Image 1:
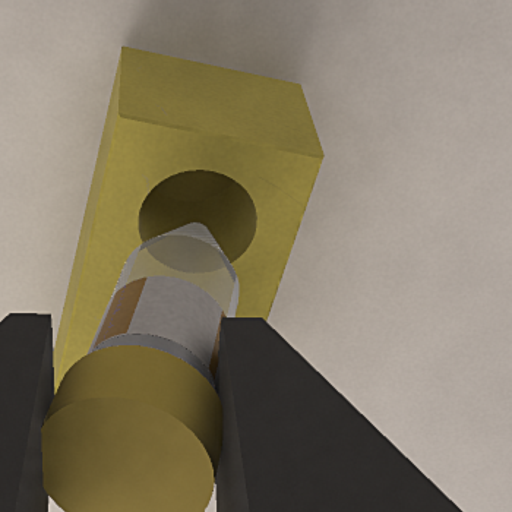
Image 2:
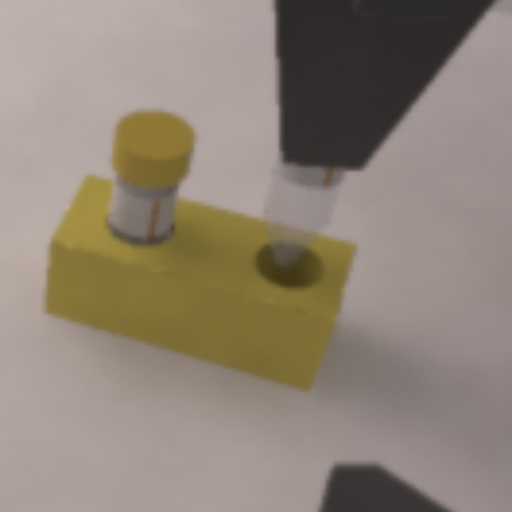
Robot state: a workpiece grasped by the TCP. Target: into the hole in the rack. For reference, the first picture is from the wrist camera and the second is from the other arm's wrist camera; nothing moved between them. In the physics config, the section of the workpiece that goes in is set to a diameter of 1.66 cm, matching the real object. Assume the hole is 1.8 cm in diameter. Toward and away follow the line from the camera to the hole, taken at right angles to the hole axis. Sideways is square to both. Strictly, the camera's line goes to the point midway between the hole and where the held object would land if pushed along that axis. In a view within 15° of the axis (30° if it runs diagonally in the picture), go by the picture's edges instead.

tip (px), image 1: (196, 234)
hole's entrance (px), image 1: (197, 223)
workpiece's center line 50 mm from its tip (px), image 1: (127, 455)
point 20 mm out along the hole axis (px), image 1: (203, 297)
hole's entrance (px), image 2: (289, 264)
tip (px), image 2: (283, 261)
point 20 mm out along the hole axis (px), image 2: (308, 204)
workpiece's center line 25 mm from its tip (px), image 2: (307, 174)
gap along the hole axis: 0.5 mm
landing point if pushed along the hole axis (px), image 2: (282, 263)
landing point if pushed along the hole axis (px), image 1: (196, 232)
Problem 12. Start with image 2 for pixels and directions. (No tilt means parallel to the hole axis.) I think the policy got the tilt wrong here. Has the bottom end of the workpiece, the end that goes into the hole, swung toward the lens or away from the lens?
toward
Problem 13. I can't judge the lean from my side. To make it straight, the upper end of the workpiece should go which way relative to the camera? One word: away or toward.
toward
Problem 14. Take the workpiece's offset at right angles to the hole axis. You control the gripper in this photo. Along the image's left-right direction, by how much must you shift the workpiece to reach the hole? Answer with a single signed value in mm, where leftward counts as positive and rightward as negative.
-1.7 mm
